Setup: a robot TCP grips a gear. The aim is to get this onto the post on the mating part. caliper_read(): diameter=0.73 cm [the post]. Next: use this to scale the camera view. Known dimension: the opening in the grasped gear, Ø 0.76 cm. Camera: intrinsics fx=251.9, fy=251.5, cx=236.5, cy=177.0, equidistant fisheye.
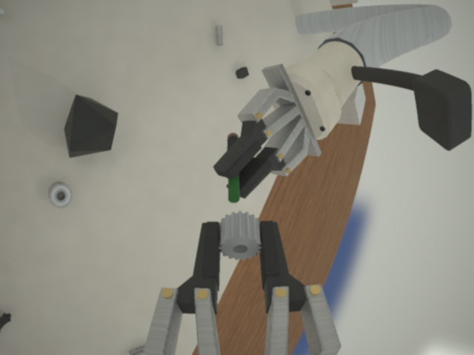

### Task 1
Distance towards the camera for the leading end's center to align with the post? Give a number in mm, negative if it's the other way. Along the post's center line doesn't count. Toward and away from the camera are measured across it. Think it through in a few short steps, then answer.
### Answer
Leading end at [239, 224], post at [233, 198]
Gap along the axis ≈ 23.8 mm
Pushed straight on, it lands at [238, 196]
Its miss has a component of 1.7 px towards the camera
Scale that way ≈ 1.25 px/mm
Offset = 1.7 / 1.25 = 1.4 mm
So: -1.4

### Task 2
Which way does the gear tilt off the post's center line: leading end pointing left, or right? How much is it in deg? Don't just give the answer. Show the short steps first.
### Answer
Leading end at [239, 224]
10 mm back along its center line: [240, 239]
If it were straight, that would be at [240, 238]
The difference has a component of 0.1 px left
At about 1.94 px/mm, that's 0.1 / 1.94 = 0.1 mm
Its rear end leans asin(0.1 / 10) = 1° that way, so its leading end points right
So: right, 1 degree

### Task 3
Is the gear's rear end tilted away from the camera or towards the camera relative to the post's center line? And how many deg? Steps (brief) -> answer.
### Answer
If it were straight, the gear would be seen about 45° from end-on
It's seen about 51° from end-on
Its rear end leans 51 - 45 = 6° away from the camera, so its leading end points towards the camera
So: away, 6 degrees
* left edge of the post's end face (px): [228, 198]
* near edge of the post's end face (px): [233, 194]
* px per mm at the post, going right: 1.6
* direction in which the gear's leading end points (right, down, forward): [-0.01, -0.64, 0.77]
